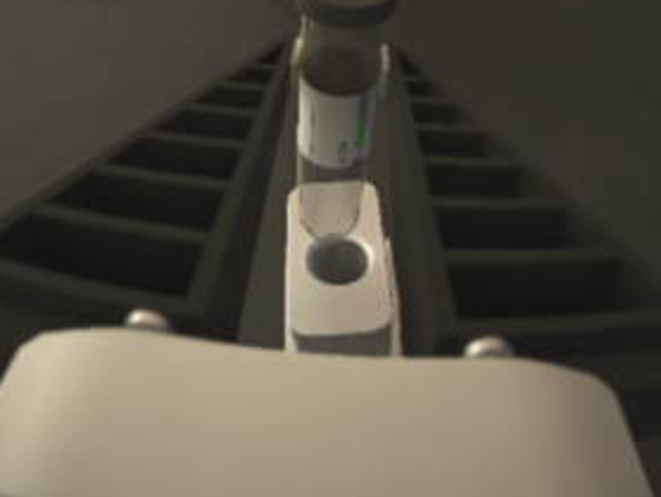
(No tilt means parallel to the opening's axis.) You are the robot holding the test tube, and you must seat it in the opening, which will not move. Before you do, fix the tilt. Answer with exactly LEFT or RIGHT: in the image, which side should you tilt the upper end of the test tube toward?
LEFT
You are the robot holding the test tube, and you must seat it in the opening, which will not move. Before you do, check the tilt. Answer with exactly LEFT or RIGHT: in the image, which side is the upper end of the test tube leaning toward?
RIGHT
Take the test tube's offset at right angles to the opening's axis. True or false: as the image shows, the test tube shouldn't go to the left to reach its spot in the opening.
True
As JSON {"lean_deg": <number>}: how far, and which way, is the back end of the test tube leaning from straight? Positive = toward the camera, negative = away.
{"lean_deg": 4}
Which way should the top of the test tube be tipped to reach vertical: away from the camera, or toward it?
away
